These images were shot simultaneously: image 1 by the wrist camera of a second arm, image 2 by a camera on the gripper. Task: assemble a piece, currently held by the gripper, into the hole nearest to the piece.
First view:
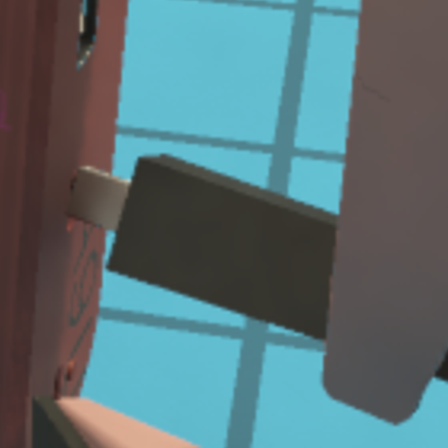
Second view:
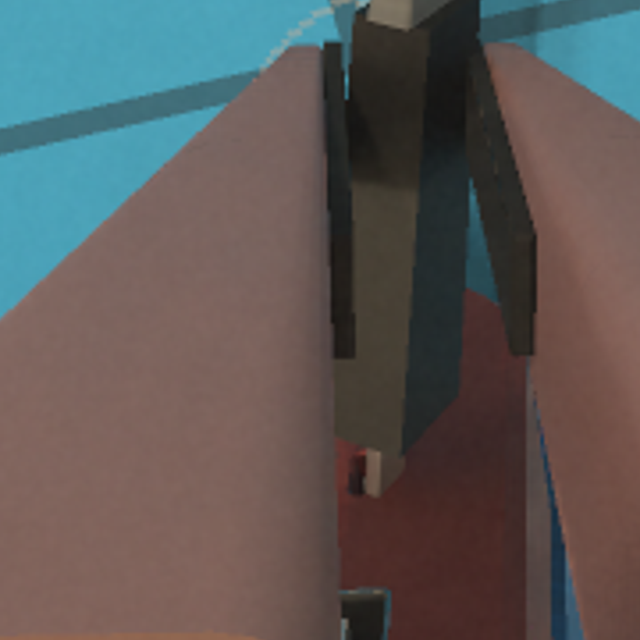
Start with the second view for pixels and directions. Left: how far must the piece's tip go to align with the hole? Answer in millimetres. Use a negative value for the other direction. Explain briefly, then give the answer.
Tip at [384, 480], hole at [365, 472]
Gap along the axis ≈ 0.4 mm
Pushed straight in, it lands at [385, 486]
Its miss has a component of 17.4 px right
Scale that way ≈ 13.94 px/mm
Offset = 17.4 / 13.94 = 1.2 mm
Answer: 1.2

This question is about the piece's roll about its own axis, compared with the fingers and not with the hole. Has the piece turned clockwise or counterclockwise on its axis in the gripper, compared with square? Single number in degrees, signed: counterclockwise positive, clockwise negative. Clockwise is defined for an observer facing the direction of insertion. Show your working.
Across its tip, its midline runs from [376, 478] to [392, 483]
Square in the fingers, that would run from [375, 480] to [393, 481]
So it's rolled about 28° clockwise
Answer: -28

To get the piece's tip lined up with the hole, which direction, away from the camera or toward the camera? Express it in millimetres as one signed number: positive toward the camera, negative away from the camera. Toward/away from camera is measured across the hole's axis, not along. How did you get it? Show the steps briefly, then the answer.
The second view: tip at [384, 480], hole at [365, 472]
The first view: tip at [74, 190], hole at [73, 200]
Let g be the gap along the axis, d the offset away from the second view's camera, and s the offset to the right in the second view
s ≈ 1.2 mm
In the second view it looks -0.8 mm out along the axis: 0.83 g + 0.55 d = -0.8
In the first view it looks -0.9 mm across the axis (down is positive): 0.77 d + 0.64 s = -0.9
Solving: g = 0.5 mm, d = -2.2 mm
Answer: -2.2

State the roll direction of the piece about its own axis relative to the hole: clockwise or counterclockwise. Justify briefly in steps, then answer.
Across its tip, its midline runs from [376, 478] to [392, 483]
Matched to the hole, that would run from [375, 480] to [393, 481]
So it's rolled about 23° clockwise
Answer: clockwise

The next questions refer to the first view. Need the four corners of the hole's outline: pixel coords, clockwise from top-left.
[78, 169], [74, 221], [68, 231], [72, 179]

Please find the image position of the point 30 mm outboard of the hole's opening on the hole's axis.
[441, 274]

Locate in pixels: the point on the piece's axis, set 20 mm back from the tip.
[302, 268]

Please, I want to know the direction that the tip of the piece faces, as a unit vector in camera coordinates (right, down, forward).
[-0.80, -0.31, 0.52]

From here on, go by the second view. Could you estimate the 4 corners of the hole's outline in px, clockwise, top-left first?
[355, 452], [380, 450], [375, 491], [350, 493]

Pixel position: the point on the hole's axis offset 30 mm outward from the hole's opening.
[301, 95]

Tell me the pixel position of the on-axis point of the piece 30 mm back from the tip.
[412, 93]

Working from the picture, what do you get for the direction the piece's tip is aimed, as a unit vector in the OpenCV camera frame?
[-0.06, 0.95, 0.29]

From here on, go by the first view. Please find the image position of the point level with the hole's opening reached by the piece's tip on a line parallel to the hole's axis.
[69, 189]
